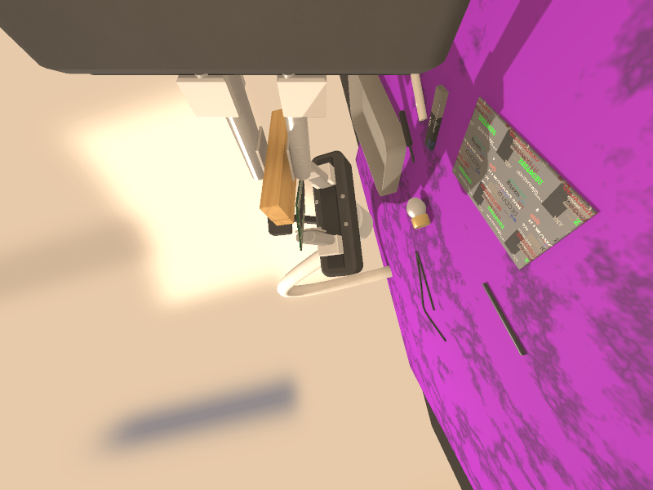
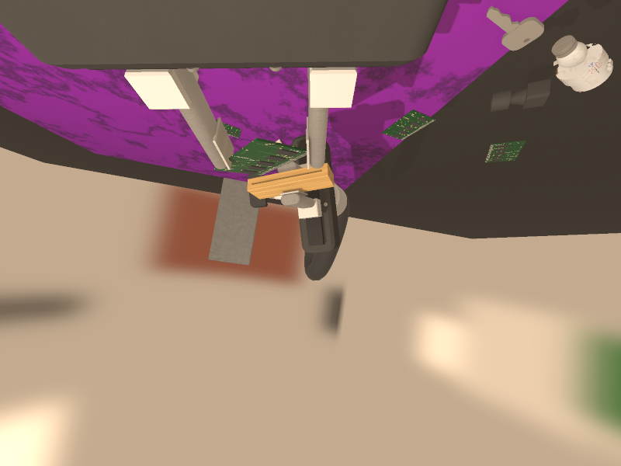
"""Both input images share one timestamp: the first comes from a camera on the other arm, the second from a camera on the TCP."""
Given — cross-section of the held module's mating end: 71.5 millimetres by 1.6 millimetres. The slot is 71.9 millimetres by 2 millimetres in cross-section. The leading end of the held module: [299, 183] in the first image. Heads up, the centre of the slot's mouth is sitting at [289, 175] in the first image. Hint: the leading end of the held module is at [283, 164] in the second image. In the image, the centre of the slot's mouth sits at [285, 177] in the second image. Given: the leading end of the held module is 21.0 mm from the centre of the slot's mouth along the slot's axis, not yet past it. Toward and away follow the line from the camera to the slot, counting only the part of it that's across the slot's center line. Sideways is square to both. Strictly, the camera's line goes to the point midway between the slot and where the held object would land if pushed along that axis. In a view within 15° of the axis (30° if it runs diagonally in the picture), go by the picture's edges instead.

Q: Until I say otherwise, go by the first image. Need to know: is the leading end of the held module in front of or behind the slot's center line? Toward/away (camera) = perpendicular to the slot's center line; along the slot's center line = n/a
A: behind
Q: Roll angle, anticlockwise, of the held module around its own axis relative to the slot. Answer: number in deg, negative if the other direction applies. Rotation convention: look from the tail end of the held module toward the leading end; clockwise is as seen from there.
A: -6
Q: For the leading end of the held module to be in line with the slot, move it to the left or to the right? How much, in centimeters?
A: left, 0.4 cm
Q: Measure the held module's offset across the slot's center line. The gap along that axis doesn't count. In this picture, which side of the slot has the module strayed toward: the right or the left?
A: It has strayed toward the right.
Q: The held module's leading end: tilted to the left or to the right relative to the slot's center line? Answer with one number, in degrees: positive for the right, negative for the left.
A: +25
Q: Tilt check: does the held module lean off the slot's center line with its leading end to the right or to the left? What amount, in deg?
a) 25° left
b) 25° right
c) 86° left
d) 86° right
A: b
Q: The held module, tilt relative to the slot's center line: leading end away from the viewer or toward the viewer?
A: away
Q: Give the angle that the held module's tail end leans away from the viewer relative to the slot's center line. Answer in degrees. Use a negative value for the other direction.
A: -22
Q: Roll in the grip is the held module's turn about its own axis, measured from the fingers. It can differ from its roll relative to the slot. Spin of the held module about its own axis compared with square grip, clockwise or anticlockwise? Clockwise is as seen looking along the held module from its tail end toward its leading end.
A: anticlockwise
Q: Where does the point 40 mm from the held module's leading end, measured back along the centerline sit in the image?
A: [302, 224]
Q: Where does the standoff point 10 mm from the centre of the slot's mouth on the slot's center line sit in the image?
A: [294, 183]
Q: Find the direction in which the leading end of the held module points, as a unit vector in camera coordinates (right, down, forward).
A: [-0.01, -0.79, -0.61]
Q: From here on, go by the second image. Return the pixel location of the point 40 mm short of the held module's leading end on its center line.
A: [237, 157]
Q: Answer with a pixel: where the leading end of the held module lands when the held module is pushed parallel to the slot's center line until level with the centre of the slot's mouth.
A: [293, 176]
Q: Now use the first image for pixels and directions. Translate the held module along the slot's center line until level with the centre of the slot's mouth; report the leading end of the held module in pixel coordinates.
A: [289, 167]
